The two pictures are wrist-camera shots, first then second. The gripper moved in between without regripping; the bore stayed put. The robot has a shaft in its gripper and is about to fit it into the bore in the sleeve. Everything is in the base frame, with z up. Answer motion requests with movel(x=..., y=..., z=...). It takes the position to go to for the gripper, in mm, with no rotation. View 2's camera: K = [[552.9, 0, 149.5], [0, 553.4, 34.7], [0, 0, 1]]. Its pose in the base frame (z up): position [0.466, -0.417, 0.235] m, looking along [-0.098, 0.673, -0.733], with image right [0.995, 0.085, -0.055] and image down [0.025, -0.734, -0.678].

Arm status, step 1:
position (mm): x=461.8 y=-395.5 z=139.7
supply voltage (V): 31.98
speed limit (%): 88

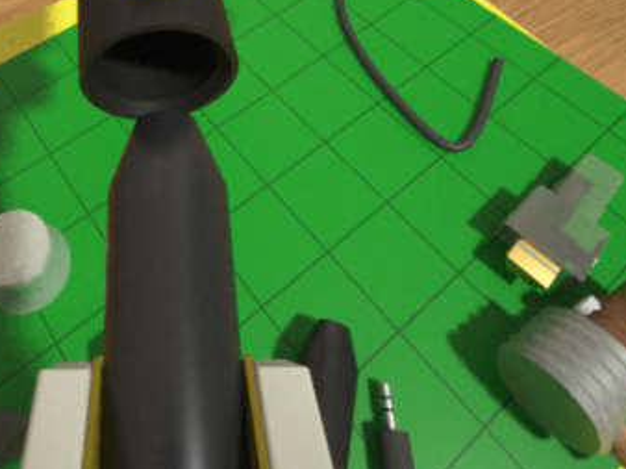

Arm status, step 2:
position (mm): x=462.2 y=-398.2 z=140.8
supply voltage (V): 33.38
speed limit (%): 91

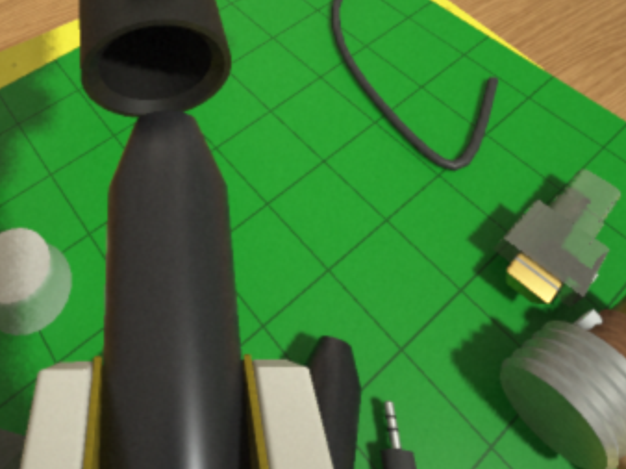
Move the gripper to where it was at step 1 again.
movel(x=461.8, y=-395.5, z=139.7)
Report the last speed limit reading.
91%
